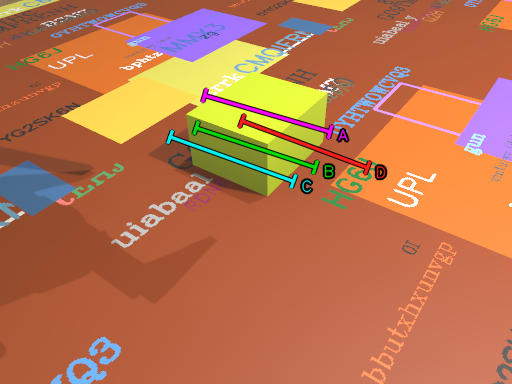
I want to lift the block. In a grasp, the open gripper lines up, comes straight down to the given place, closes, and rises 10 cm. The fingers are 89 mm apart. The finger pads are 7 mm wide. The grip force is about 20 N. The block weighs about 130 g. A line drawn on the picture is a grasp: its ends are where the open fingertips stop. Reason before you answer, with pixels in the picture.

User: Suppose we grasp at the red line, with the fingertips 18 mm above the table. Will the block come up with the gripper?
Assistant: Open fingertips: [241, 120] and [367, 167]
Way in: a finger hits the block at [236, 97].
Answer: No
